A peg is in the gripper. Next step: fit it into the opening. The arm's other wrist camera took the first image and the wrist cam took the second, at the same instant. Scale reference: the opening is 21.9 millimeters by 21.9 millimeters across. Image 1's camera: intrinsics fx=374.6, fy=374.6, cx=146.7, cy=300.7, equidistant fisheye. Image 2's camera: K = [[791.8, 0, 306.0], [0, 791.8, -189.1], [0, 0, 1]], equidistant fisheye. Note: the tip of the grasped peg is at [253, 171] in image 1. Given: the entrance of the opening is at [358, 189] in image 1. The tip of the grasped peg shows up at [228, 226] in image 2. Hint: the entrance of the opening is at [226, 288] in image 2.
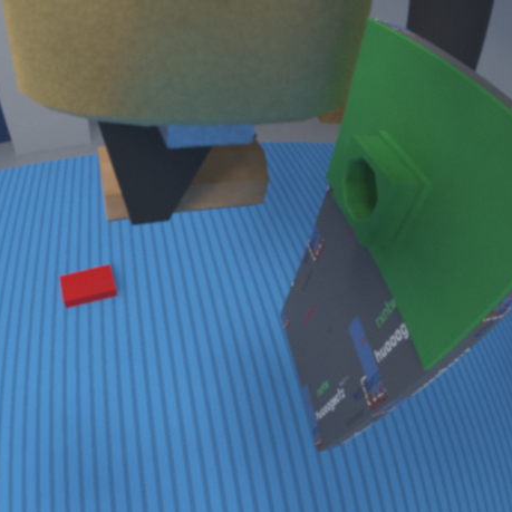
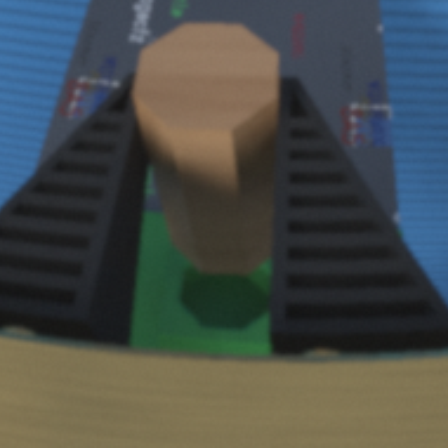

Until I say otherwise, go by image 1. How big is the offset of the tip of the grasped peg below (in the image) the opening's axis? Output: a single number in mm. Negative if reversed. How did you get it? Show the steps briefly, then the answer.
Tip at [253, 171], opening at [358, 189]
Gap along the axis ≈ 43.7 mm
Pushed straight in, it lands at [365, 172]
Its miss has a component of 17.7 px toward the top of the picture
Scale that way ≈ 2.73 px/mm
Offset = 17.7 / 2.73 = 6.5 mm
Answer: -6.5

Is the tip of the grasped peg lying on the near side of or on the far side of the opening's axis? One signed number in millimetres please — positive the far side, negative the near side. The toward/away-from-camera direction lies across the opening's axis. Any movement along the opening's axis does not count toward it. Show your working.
Image 1: tip at [253, 171], opening at [358, 189]
Image 2: tip at [228, 226], opening at [226, 288]
Let g be the gap along the axis, d the offset away from image 1's camera, and s the offset downward in image 1
s ≈ -6.5 mm
In image 1 it looks 33.5 mm out along the axis: 0.83 g + 0.55 d + 0.01 s = 33.5
In image 2 it looks -0.3 mm across the axis (right is positive): 0.81 d - 0.59 s = -0.3
Solving: g = 43.8 mm, d = -5.1 mm
Answer: -5.1

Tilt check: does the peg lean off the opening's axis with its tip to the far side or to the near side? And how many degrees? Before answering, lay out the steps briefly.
If it were straight, the peg would be seen about 72° from end-on
It's seen about 66° from end-on
Its rear end leans 72 - 66 = 6° to the near side, so its tip points to the far side
Answer: far side, 6°

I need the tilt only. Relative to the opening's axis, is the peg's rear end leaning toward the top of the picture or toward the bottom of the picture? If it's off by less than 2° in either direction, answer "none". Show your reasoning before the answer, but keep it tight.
Tip at [253, 171]
30 mm back along its center line: [161, 178]
If it were straight, that would be at [160, 176]
The difference has a component of 2.4 px toward the bottom of the picture
At about 3.22 px/mm, that's 2.4 / 3.22 = 0.7 mm
Its rear end leans asin(0.7 / 30) = 1° that way, so its tip points toward the top of the picture
Answer: none
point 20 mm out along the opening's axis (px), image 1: [312, 189]
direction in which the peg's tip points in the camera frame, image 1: [0.98, -0.15, 0.10]
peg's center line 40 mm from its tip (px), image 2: [210, 104]
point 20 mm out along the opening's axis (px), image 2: [228, 249]
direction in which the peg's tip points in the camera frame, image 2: [0.00, 0.86, 0.51]
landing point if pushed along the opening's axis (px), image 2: [223, 316]

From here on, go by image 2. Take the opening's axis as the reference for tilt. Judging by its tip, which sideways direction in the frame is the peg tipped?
Right

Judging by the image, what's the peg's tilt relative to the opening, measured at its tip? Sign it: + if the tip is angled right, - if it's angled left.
6°
